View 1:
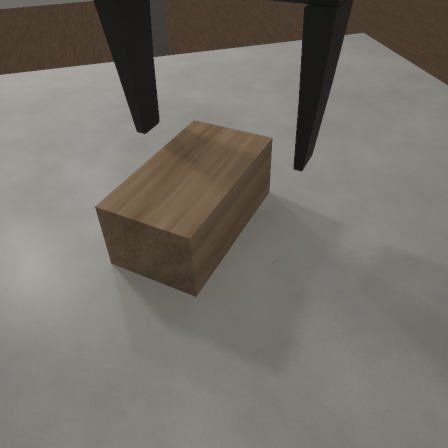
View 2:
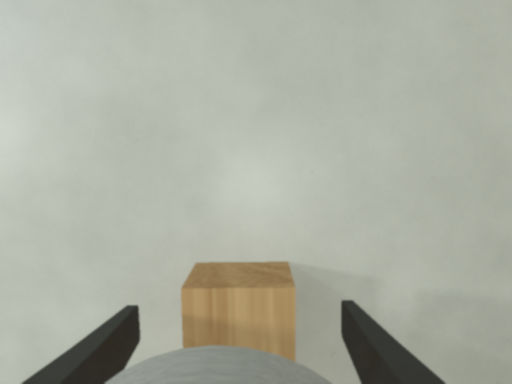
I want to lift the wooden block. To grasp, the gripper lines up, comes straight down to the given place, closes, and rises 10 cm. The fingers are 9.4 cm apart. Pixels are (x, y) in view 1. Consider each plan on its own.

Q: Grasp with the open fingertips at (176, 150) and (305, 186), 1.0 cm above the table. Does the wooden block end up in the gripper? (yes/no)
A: yes

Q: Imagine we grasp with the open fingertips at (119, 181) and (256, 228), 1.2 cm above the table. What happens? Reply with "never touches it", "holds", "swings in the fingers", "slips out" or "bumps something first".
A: holds

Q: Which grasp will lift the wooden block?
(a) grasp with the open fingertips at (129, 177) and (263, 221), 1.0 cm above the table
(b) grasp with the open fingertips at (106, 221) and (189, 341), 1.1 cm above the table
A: (a)
